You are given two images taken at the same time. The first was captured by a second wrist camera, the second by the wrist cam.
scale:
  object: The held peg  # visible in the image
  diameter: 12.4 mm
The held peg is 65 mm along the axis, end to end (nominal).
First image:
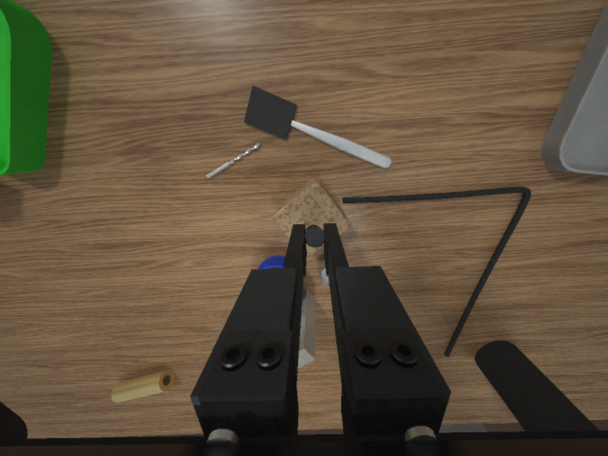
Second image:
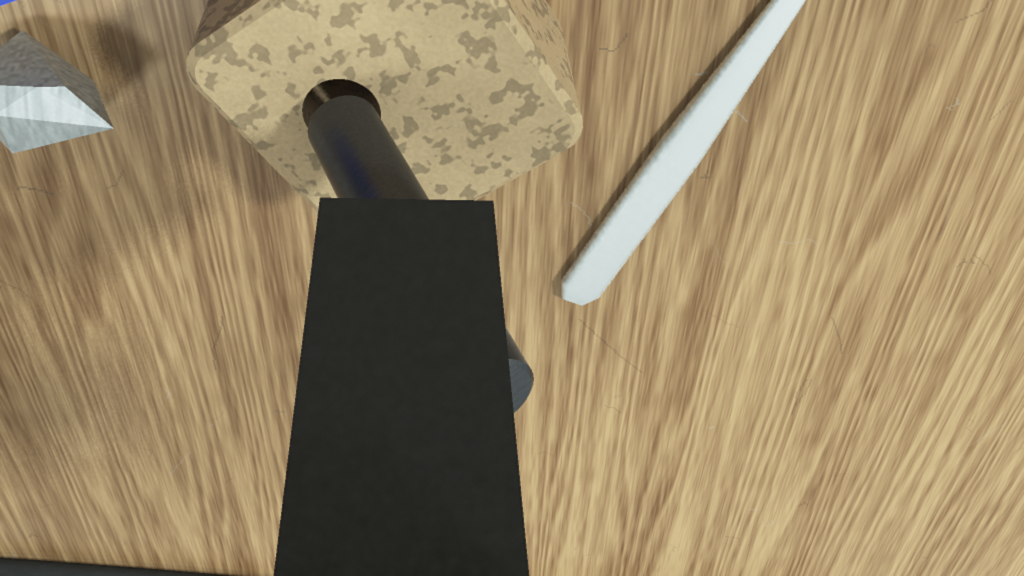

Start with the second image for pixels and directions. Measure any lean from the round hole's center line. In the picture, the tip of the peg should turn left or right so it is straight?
right
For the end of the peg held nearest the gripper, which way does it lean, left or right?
right
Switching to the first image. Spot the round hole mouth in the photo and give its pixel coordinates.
(313, 231)
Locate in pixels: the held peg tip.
(314, 232)
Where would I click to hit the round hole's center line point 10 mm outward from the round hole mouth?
(313, 236)
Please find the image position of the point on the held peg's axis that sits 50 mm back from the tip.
(314, 235)
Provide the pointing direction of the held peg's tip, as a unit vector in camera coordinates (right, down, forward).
[0.01, -0.03, 1.00]
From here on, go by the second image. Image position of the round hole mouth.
(341, 113)
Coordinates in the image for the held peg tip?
(342, 125)
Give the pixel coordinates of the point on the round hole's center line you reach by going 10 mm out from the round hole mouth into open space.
(338, 145)
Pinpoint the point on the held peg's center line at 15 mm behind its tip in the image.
(369, 175)
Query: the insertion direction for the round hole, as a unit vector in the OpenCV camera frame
[-0.07, -0.66, 0.75]
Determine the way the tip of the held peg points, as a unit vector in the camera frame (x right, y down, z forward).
[-0.40, -0.64, 0.66]
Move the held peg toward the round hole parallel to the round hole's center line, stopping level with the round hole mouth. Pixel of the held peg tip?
(343, 115)
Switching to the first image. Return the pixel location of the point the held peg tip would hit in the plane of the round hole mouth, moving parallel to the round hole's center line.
(314, 231)
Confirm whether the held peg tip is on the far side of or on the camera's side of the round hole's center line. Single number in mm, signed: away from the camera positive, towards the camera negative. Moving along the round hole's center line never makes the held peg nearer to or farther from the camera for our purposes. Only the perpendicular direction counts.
-0.3
